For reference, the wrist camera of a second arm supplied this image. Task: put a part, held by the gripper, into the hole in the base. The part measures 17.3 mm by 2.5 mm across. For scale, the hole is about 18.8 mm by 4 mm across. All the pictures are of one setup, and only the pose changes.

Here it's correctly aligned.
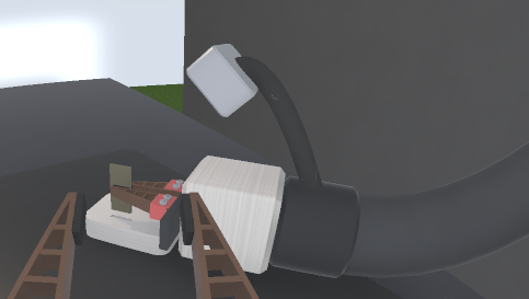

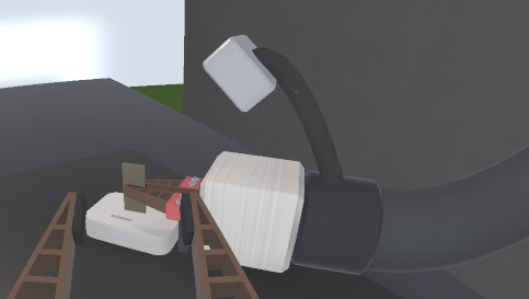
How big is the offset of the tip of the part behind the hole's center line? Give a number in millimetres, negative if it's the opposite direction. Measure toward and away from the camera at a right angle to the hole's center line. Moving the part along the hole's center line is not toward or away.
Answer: -8.8
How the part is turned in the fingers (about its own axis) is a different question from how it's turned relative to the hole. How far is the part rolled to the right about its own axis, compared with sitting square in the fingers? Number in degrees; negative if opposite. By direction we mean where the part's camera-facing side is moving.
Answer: +3
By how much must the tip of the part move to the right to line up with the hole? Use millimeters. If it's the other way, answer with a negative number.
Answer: -11.0
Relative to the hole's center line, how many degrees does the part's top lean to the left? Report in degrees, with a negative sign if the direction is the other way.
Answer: +2
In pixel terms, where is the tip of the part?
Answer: [135, 211]

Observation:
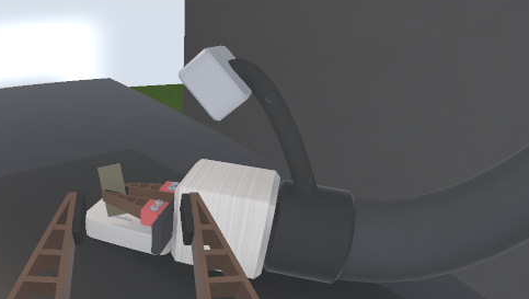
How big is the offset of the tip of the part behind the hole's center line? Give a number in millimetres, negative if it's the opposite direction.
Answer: -7.2
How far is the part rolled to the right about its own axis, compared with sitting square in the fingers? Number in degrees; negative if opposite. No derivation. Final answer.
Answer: +29
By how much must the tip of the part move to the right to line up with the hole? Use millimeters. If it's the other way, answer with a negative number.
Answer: +1.9
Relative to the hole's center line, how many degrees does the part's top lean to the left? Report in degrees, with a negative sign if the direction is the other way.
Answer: +10
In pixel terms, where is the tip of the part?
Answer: [119, 214]

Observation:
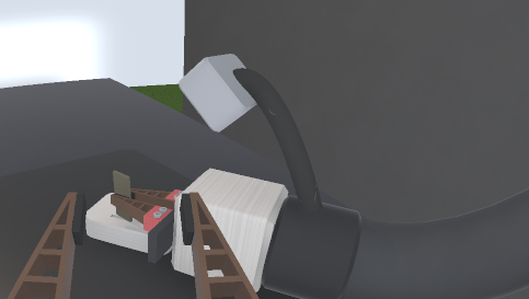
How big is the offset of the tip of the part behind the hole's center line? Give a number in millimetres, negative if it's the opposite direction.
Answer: -1.1
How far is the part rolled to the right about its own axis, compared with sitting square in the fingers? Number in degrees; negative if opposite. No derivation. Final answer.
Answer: -16
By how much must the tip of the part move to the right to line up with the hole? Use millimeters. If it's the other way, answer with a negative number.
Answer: -2.2
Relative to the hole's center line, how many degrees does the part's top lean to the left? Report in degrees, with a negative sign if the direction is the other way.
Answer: +3
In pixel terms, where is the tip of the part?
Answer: [124, 217]

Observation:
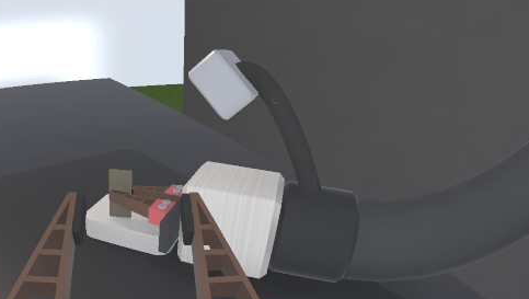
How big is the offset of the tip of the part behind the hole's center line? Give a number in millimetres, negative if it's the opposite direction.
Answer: -2.3
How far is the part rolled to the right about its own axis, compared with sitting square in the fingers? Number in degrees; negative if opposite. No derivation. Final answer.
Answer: +15
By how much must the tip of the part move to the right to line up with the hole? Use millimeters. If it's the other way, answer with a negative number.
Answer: +0.9
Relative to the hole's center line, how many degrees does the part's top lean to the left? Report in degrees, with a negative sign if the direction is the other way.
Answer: -1
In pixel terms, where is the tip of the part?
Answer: [120, 216]

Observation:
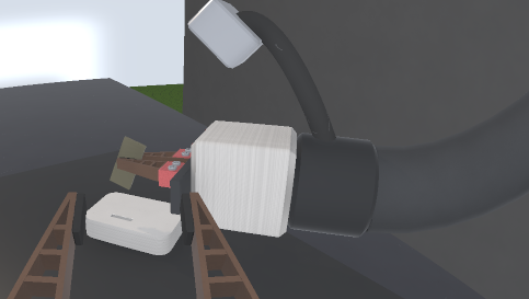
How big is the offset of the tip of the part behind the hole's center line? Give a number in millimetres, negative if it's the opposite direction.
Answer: +2.1
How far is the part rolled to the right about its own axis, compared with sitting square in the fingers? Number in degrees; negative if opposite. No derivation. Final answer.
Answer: +5
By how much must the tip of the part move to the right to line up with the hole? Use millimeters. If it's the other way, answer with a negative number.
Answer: +0.7
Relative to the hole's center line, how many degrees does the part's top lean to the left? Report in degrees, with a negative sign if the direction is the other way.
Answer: -18
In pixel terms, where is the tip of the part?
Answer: [119, 184]

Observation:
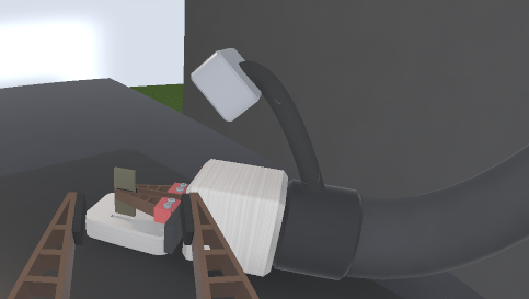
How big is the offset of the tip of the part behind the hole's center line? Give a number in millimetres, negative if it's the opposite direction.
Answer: +0.2
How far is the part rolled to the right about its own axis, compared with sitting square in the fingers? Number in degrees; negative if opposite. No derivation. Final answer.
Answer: 0
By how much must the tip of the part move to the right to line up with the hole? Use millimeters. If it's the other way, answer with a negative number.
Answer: -3.0
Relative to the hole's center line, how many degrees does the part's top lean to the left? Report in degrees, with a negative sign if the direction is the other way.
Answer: 0
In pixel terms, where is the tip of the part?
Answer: [125, 214]

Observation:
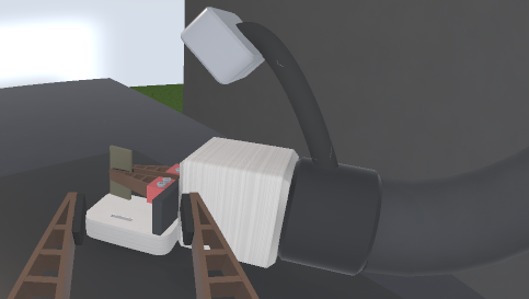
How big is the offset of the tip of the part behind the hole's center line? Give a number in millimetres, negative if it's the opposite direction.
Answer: -10.5
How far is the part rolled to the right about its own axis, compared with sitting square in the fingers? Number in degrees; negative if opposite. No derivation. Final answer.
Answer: -1
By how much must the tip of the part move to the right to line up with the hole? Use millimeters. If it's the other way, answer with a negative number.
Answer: +0.3
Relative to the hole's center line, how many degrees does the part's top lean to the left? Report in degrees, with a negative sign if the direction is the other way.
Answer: -1
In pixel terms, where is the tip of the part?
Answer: [120, 196]
